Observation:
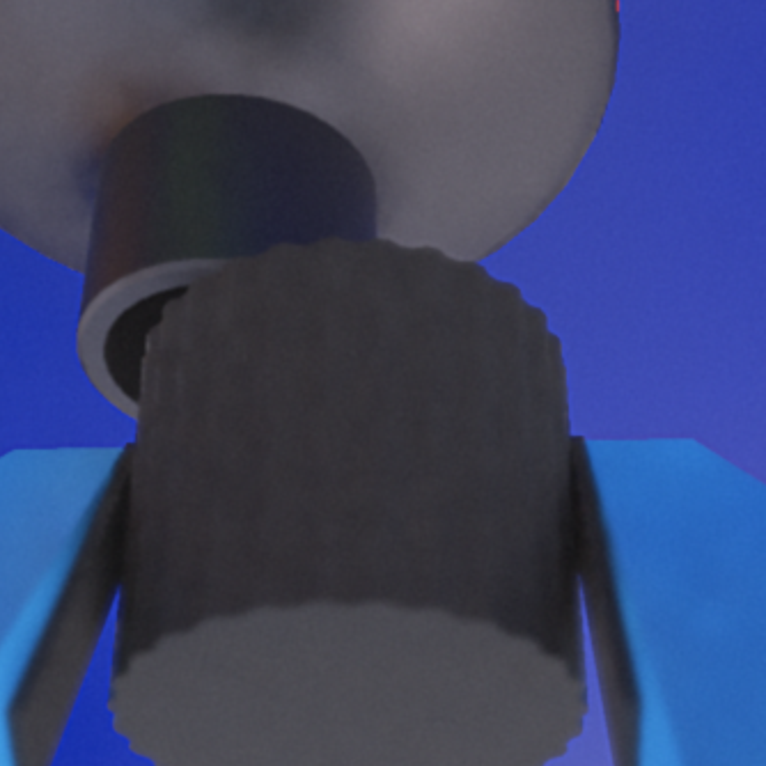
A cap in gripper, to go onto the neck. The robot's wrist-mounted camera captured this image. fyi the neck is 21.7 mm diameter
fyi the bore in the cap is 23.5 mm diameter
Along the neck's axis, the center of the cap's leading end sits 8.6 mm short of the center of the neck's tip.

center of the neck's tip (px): (227, 362)
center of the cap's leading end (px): (356, 380)
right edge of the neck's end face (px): (369, 371)
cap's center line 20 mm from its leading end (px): (351, 650)
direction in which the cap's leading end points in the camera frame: [-0.02, -0.85, 0.52]
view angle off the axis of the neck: 52 degrees
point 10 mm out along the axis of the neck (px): (219, 476)
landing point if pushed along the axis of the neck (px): (358, 280)
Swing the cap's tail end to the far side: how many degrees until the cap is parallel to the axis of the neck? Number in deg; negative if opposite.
0
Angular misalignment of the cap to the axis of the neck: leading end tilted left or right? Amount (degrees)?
0 degrees
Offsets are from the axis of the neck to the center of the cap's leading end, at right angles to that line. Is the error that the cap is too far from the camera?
No
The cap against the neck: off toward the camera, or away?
toward the camera
